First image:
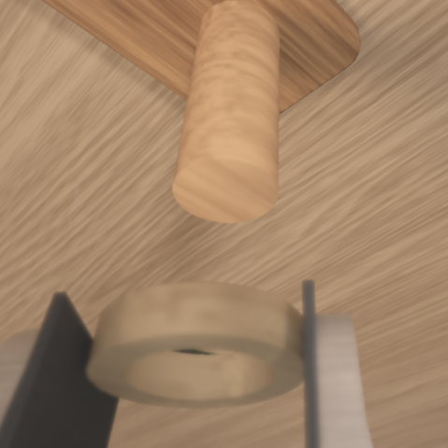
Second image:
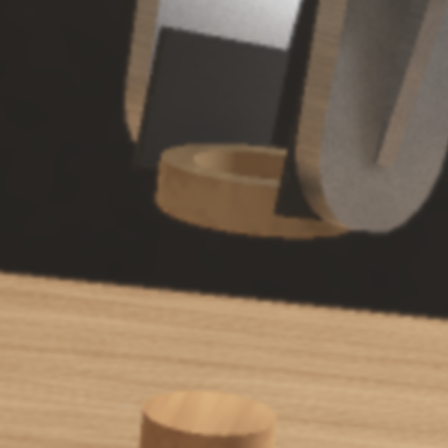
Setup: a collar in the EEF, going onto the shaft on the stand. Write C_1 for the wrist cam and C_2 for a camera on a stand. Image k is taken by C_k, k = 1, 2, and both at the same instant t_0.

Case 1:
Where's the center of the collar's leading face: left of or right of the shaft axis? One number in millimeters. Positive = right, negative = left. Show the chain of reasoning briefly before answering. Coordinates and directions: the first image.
Leading end at (206, 328), shaft at (226, 193)
Gap along the axis ≈ 25.2 mm
Pushed straight on, it lands at (221, 175)
Its miss has a component of 6.3 px left
Scale that way ≈ 6.51 px/mm
Offset = 6.3 / 6.51 = 1.0 mm
Answer: -1.0
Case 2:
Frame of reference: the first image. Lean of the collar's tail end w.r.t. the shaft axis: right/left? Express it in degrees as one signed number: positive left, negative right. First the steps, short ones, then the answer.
Leading end at (206, 328)
10 mm back along its center line: (198, 411)
If it were straight, that would be at (198, 411)
The difference has a component of 0.0 px left
At about 9.14 px/mm, that's 0.0 / 9.14 = 0.0 mm
Its tail end leans asin(0.0 / 10) = 0° that way
Answer: 0
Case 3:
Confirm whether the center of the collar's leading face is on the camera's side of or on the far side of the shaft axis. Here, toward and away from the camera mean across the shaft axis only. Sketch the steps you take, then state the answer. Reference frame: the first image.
The first image: leading end at (206, 328), shaft at (226, 193)
The second image: leading end at (257, 212), shaft at (210, 412)
Let g be the gap along the axis, d the offset away from the first image's camera, and s the offset to the right in the first image
s ≈ -1.0 mm
In the first image it looks 17.1 mm out along the axis: 0.79 g + 0.62 d = 17.1
In the second image it looks 24.9 mm out along the axis: 0.95 g - 0.17 d - 0.27 s = 24.9
Solving: g = 25.1 mm, d = -4.4 mm
Answer: Camera's side
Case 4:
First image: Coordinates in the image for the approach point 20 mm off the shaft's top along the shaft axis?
(216, 306)
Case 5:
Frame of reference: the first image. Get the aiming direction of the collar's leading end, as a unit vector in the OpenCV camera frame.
[-0.08, -0.79, 0.61]
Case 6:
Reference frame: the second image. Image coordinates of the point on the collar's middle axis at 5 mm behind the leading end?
(262, 173)
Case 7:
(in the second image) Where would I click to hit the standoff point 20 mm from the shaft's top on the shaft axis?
(226, 257)
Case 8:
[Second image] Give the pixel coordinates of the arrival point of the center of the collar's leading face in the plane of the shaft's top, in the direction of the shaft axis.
(236, 406)
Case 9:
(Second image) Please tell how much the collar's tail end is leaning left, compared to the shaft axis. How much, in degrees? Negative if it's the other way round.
0
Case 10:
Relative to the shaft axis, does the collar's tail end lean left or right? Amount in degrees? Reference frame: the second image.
0°
